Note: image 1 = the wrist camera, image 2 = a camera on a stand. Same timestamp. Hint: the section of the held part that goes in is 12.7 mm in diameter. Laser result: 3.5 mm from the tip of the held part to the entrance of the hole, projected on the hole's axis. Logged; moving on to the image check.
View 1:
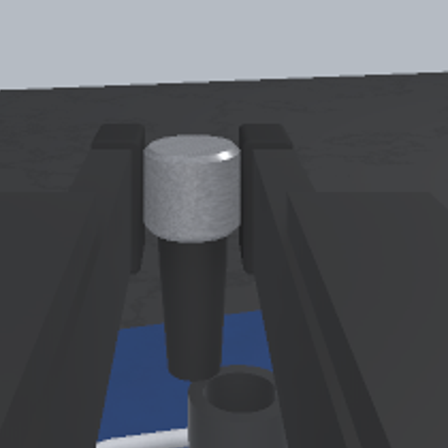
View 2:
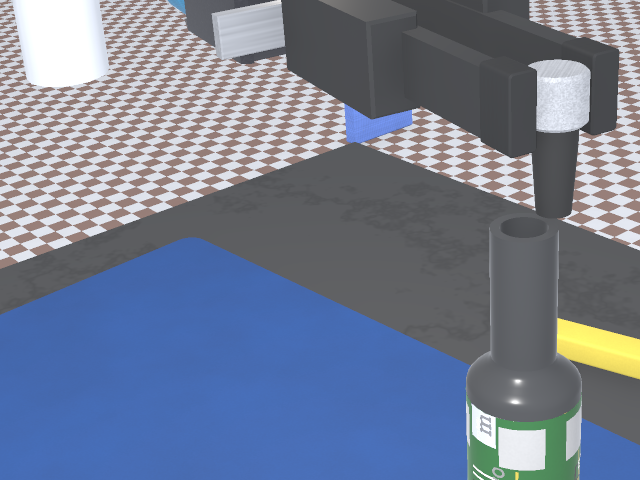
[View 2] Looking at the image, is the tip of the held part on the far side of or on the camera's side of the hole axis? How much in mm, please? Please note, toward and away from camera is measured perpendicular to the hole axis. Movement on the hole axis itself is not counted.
far side, 3 mm
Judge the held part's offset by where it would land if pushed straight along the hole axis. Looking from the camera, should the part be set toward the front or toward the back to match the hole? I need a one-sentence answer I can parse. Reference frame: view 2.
It should be set toward the front.
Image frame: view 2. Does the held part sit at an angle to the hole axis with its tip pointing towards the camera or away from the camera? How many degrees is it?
towards, 1 deg
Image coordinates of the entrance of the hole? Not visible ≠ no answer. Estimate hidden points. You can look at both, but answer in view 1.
x=240, y=391
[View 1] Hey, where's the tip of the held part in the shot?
x=194, y=367
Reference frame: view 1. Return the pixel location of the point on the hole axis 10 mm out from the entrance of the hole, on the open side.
x=239, y=337
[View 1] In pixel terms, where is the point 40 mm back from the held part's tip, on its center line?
x=191, y=151
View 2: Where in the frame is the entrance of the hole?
x=524, y=227
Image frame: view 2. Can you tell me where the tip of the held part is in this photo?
x=553, y=211
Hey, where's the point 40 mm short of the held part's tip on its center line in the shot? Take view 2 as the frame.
x=555, y=72
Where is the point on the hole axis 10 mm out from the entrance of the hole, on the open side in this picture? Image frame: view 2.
x=524, y=194
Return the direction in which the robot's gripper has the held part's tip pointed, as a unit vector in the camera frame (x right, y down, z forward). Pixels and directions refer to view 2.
[0.07, 0.90, 0.42]
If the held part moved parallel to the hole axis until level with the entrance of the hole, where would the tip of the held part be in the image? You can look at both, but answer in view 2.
x=553, y=222
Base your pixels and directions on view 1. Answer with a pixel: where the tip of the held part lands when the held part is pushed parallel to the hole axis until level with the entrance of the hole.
x=194, y=385
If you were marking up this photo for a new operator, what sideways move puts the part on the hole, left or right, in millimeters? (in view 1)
Right, 8 mm
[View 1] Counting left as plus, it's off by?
8 mm
